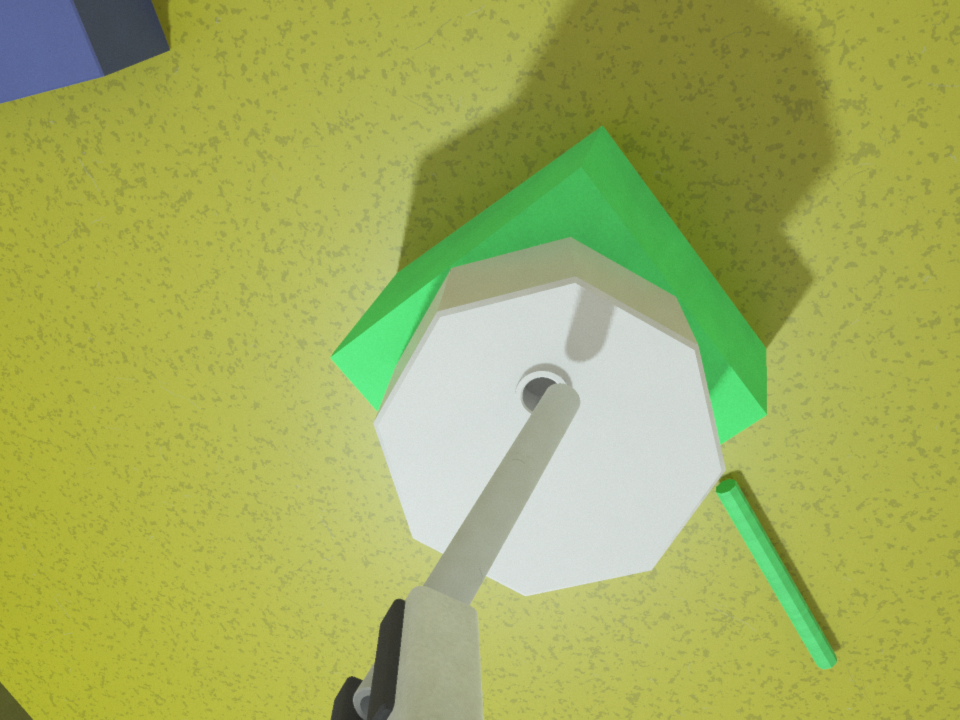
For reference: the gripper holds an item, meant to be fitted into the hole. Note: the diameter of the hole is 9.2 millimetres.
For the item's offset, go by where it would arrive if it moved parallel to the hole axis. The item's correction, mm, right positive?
-4.5 mm

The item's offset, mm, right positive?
4.5 mm

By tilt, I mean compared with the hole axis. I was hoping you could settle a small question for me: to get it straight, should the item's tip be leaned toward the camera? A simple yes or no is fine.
No

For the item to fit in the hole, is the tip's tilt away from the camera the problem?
No

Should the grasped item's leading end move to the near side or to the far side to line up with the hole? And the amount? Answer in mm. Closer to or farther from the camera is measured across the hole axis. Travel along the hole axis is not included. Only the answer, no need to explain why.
2.5 mm to the far side

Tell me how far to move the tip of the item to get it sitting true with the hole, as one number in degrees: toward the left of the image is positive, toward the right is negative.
18°

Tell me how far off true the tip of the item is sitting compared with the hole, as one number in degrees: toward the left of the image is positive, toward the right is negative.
-18°
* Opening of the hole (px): [542, 396]
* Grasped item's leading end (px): [562, 399]
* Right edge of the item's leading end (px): [580, 401]
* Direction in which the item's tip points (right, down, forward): [0.36, -0.44, 0.82]
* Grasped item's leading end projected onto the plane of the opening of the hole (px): [561, 385]
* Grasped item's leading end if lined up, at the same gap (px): [542, 410]
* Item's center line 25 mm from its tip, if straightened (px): [565, 448]
